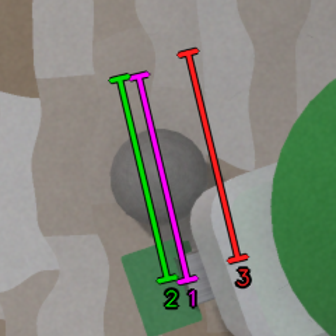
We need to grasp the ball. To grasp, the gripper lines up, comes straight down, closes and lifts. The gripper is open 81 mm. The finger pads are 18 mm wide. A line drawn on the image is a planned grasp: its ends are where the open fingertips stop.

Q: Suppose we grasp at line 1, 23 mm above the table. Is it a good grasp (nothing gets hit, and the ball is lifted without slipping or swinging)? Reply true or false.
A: true
